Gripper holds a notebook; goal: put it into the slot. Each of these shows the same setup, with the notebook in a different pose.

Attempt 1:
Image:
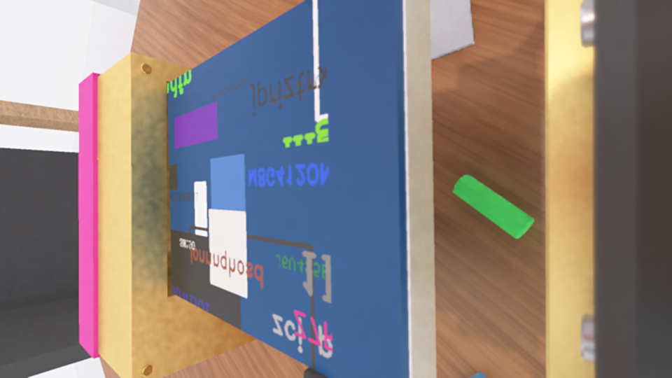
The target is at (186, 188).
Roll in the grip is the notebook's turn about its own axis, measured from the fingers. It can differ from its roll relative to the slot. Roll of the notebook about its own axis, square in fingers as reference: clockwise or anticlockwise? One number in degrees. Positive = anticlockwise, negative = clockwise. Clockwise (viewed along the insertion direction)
0
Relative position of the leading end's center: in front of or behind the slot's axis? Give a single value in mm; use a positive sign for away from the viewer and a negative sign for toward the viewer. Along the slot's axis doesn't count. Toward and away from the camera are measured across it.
-3.7
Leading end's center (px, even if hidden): (182, 188)

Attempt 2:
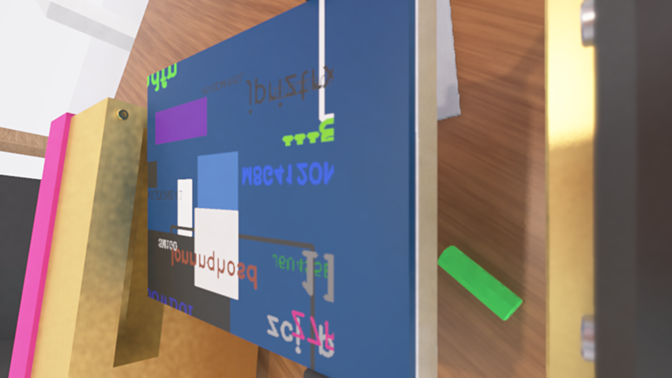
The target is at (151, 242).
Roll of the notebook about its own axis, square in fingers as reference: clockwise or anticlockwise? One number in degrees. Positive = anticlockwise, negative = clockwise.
-1
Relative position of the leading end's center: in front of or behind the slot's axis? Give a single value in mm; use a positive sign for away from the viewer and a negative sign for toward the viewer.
1.0
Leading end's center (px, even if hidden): (160, 186)

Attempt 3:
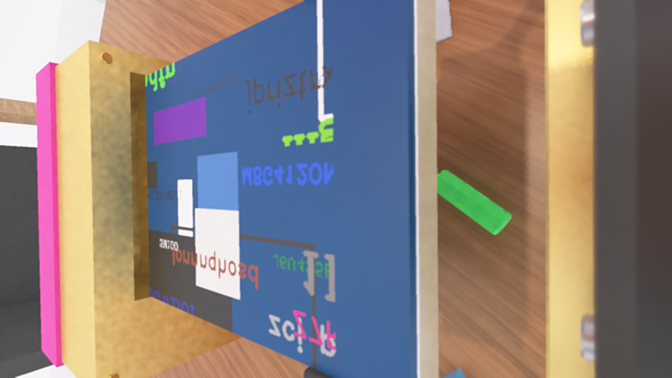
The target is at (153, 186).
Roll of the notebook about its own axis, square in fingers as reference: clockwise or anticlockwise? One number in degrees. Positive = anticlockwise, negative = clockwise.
0
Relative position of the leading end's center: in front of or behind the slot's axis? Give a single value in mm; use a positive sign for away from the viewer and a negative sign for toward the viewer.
0.0
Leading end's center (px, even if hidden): (160, 186)

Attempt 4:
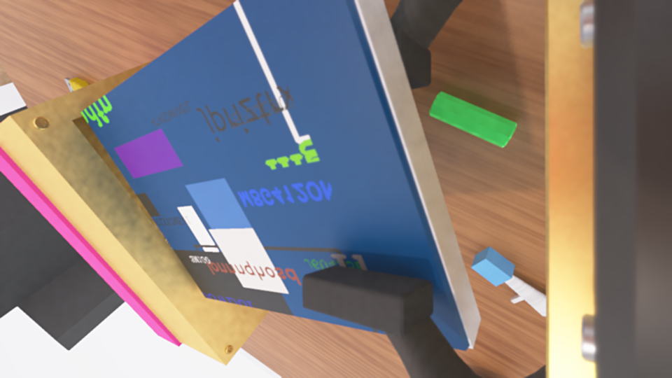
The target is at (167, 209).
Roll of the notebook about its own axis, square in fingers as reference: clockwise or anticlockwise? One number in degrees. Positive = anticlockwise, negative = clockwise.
29
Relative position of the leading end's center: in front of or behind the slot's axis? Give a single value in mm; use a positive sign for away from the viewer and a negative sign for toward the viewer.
-5.0
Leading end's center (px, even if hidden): (160, 208)

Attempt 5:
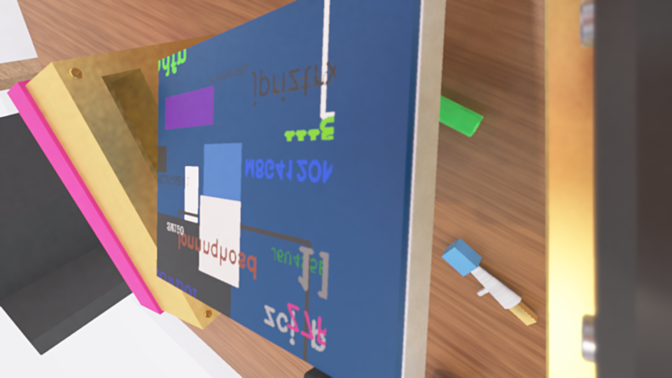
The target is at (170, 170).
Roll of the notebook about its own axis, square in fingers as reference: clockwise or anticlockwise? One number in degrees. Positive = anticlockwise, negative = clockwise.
0
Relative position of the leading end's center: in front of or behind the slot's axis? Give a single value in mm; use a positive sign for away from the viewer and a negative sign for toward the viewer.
-9.5
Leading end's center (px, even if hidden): (170, 170)
